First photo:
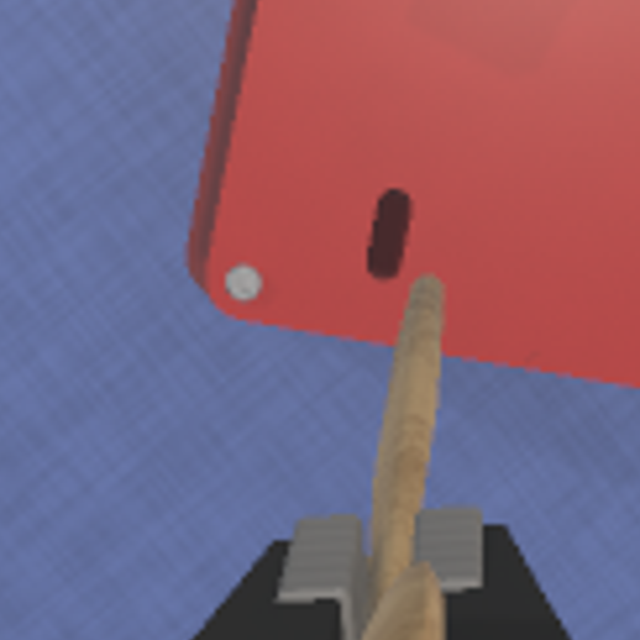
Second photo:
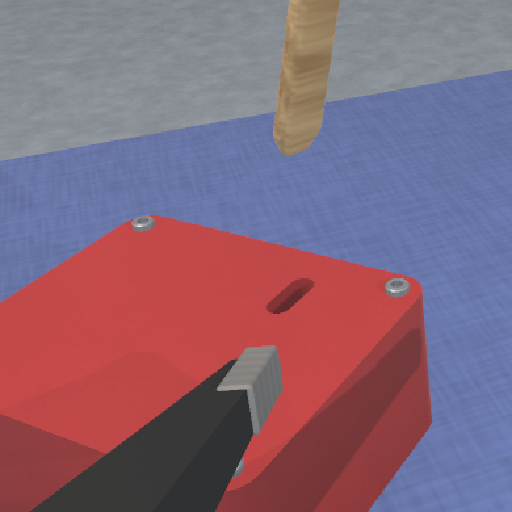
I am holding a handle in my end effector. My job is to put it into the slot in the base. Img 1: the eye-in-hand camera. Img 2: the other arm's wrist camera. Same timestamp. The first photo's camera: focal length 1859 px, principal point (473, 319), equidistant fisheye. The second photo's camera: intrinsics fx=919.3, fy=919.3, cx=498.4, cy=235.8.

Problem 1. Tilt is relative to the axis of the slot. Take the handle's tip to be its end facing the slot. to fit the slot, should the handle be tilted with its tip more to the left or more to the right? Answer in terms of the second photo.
right
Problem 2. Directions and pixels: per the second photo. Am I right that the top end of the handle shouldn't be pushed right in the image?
Yes
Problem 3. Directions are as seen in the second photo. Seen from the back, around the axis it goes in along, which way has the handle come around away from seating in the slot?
Clockwise
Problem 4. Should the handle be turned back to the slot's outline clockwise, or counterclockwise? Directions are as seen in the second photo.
counterclockwise
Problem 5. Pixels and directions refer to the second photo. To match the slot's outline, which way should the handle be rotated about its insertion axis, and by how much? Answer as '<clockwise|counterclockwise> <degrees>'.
counterclockwise 4
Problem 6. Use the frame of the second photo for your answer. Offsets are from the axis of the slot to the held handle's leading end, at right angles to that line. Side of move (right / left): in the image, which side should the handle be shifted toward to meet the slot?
Left
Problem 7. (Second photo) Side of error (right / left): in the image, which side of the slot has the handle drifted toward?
Right
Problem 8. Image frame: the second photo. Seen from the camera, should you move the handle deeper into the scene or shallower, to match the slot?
Shallower
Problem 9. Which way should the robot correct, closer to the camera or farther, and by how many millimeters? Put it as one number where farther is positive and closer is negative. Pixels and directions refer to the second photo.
-6.4 mm
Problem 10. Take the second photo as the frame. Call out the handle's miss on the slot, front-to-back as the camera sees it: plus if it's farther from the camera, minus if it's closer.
+6.4 mm
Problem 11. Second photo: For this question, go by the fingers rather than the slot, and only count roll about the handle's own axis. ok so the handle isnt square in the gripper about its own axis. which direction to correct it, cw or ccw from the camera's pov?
ccw
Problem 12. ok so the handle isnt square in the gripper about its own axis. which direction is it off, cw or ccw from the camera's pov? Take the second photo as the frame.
cw
